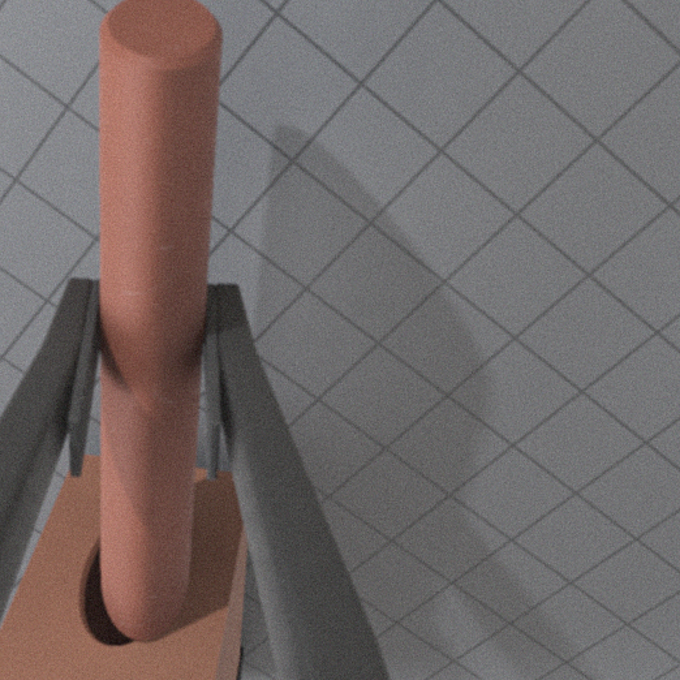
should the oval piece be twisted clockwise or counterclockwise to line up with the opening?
clockwise
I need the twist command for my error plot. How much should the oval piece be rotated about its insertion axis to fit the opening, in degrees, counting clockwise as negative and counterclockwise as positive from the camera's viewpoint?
-9.9°
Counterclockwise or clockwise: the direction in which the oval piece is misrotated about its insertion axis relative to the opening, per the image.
counterclockwise
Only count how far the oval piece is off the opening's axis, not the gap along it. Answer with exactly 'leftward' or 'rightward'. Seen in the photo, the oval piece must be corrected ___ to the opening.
leftward
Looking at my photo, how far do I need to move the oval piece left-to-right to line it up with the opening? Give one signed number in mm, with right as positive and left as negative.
-3 mm
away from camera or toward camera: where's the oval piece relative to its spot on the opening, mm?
toward camera, 1 mm
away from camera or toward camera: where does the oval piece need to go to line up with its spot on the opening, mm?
away from camera, 1 mm
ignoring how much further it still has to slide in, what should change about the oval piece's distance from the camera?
make it farther
